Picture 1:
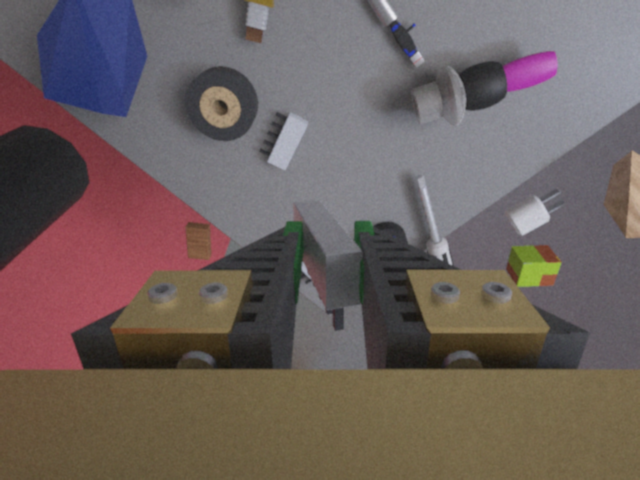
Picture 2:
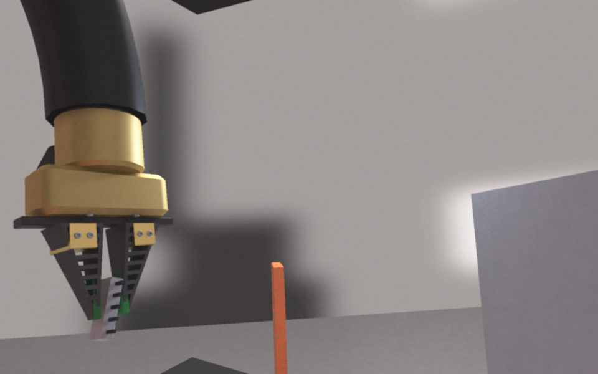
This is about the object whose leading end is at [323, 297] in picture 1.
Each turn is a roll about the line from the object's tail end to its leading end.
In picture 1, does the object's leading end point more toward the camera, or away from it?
Away
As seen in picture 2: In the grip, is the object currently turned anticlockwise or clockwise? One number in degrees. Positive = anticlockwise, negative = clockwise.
-15.3
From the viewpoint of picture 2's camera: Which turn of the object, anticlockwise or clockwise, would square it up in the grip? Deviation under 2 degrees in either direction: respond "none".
Anticlockwise
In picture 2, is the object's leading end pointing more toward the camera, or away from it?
Toward
